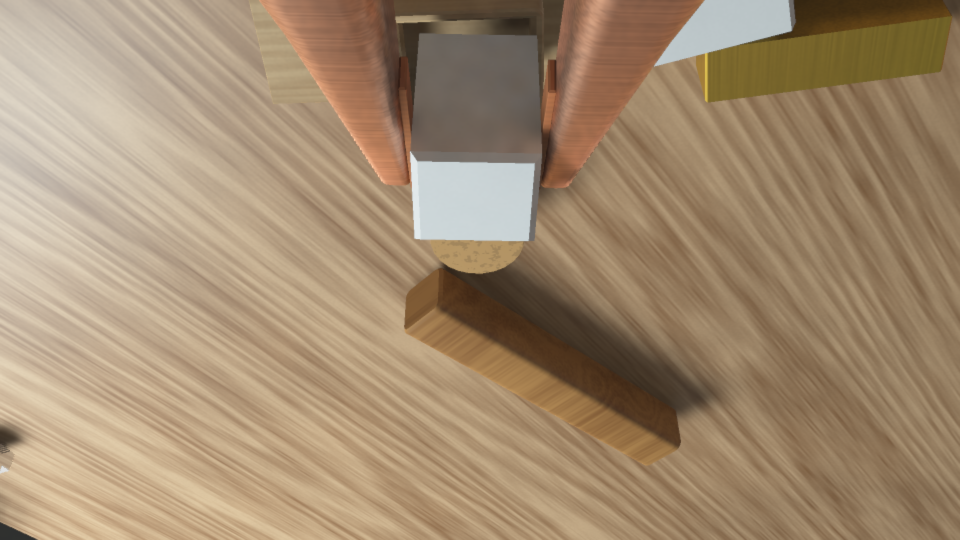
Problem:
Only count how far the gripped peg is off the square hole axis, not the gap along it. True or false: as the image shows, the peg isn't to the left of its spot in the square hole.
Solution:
True
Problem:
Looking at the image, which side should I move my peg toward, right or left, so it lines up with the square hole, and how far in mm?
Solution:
Left, 1.8 mm
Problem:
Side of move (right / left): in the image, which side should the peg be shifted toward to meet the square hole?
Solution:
Left
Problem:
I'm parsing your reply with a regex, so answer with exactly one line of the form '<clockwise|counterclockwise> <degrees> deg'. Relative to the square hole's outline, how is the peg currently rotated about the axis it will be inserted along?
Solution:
clockwise 3 deg
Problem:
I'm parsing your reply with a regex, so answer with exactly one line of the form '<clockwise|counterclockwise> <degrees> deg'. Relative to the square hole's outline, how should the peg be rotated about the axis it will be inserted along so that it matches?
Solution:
counterclockwise 3 deg
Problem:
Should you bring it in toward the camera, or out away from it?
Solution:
Out away from it
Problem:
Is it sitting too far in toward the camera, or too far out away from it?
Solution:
Too far in toward the camera
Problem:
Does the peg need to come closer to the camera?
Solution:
No.
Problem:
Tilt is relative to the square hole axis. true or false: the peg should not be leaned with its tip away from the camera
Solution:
false
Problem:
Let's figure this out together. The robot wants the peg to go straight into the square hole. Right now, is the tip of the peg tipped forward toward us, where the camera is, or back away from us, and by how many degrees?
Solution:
Forward toward us, 4 degrees.
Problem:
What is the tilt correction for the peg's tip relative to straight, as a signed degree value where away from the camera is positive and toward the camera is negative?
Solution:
+4°
